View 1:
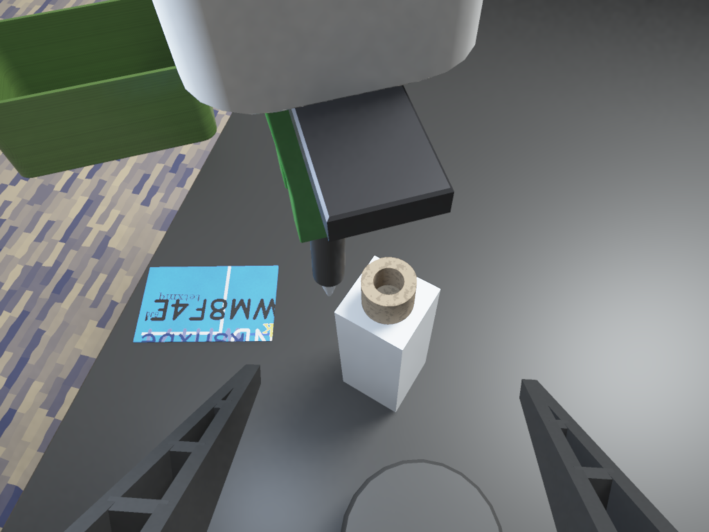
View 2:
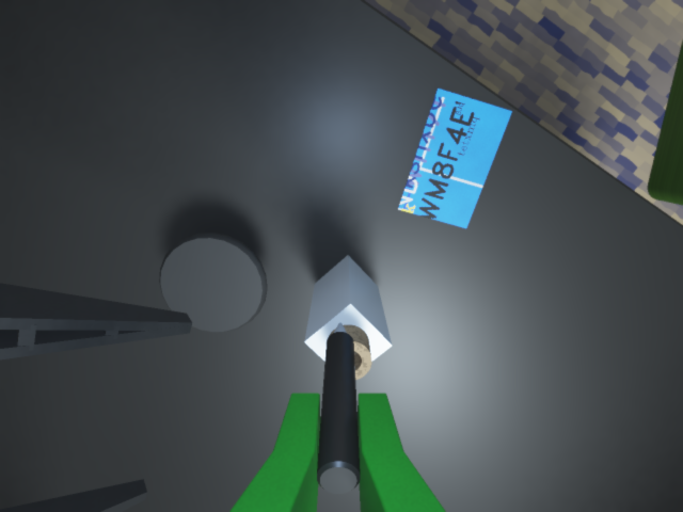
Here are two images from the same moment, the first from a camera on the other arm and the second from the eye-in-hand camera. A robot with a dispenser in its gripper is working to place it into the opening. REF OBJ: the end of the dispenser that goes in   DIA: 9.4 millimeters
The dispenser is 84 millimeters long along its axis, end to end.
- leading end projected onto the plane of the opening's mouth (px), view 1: (331, 305)
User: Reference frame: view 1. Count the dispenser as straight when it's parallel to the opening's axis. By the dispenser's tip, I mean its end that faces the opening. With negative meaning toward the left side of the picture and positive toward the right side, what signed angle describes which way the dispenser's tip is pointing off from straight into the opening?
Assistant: -3°
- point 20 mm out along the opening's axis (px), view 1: (390, 256)
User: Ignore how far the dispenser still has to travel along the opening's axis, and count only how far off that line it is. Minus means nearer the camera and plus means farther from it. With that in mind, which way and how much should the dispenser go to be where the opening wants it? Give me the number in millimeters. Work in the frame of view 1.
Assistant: +10.7 mm
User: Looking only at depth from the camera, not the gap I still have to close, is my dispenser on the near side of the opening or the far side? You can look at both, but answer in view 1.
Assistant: It's on the near side.
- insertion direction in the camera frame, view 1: [0.03, 0.53, 0.85]
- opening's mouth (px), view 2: (348, 361)
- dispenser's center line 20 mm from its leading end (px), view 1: (328, 268)
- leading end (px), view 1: (329, 294)
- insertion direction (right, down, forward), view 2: [0.00, -0.31, 0.95]
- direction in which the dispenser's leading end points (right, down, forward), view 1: [-0.02, 0.53, 0.85]
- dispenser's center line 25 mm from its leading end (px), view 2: (339, 355)
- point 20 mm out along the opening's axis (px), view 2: (349, 384)
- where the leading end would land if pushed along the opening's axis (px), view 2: (340, 315)
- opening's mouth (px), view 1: (388, 281)
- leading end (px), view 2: (340, 324)
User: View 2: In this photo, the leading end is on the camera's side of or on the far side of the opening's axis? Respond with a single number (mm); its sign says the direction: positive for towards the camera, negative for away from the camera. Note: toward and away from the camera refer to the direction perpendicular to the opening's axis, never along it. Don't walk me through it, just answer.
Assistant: 26.9
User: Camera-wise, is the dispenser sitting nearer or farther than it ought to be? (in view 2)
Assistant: nearer
